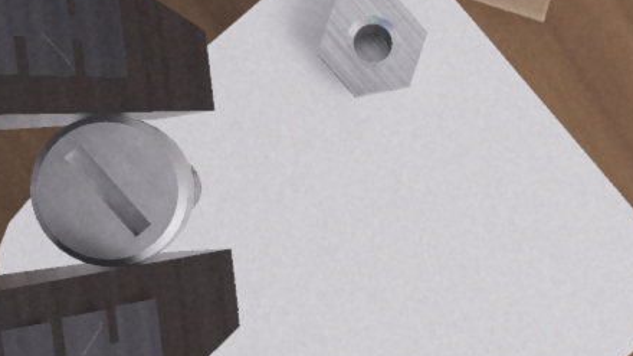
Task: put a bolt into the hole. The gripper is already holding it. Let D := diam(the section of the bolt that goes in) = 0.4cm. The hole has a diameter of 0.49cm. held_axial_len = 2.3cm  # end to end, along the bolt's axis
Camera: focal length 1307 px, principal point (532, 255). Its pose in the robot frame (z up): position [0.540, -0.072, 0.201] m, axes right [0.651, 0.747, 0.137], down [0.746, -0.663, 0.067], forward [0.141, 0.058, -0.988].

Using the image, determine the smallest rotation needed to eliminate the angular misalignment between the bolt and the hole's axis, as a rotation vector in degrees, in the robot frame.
[0, 0, 0]

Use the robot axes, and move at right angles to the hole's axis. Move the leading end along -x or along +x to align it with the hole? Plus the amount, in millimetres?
3.1 mm -x

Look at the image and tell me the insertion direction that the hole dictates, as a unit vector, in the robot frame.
[0.00, 0.00, -1.00]

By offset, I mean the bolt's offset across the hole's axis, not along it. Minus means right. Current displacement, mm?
14.8 mm

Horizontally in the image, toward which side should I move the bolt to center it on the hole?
The right.

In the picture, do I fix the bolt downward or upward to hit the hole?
Fix it upward in the picture.

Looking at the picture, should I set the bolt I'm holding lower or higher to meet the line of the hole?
higher
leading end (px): (172, 187)
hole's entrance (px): (373, 42)
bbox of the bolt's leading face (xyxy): [142, 158, 203, 217]
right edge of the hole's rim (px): (392, 42)
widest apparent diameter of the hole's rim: 40 px
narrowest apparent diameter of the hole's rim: 39 px
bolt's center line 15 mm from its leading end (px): (136, 189)
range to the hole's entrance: 16.8 cm
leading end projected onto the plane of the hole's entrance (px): (255, 178)
